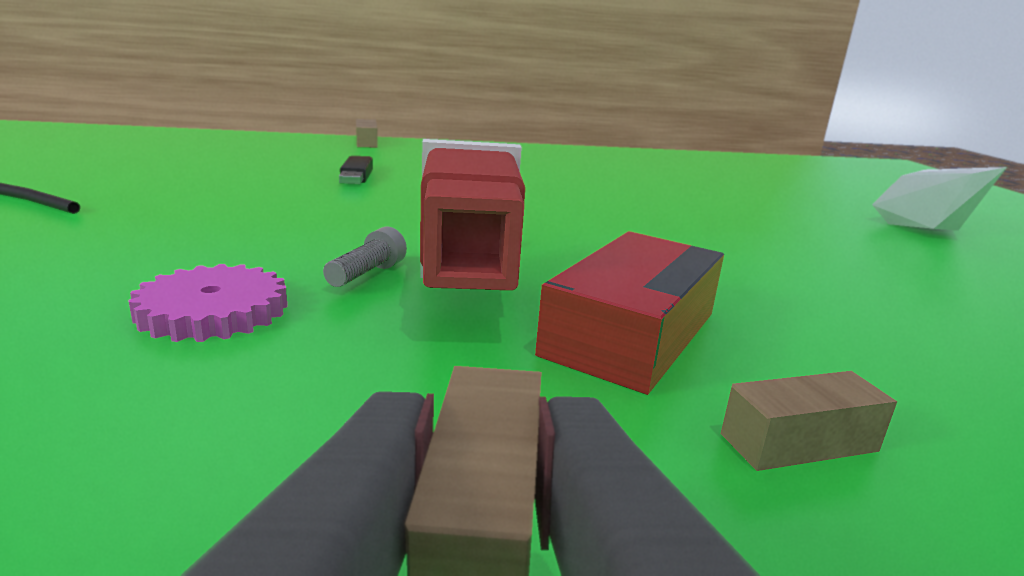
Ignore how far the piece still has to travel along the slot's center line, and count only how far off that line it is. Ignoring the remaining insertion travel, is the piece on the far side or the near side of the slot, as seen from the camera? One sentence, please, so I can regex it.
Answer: It is on the far side.
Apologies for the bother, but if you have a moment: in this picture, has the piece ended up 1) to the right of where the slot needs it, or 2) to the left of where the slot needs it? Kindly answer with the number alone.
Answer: 1
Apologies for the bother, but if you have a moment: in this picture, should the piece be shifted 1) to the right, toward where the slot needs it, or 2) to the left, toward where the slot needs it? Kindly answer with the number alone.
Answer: 2
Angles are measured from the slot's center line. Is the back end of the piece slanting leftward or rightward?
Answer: It slants leftward.
